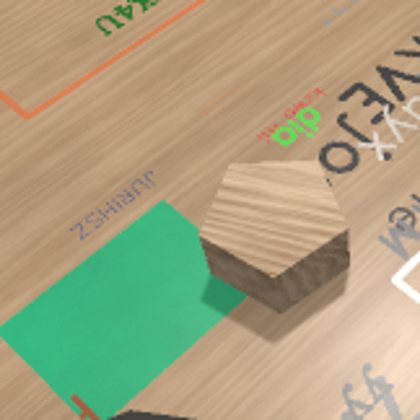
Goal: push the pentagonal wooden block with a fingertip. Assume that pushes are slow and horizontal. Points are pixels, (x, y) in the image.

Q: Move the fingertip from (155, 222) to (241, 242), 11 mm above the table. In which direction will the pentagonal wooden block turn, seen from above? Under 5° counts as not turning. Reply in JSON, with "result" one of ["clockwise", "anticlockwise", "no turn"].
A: {"result": "anticlockwise"}
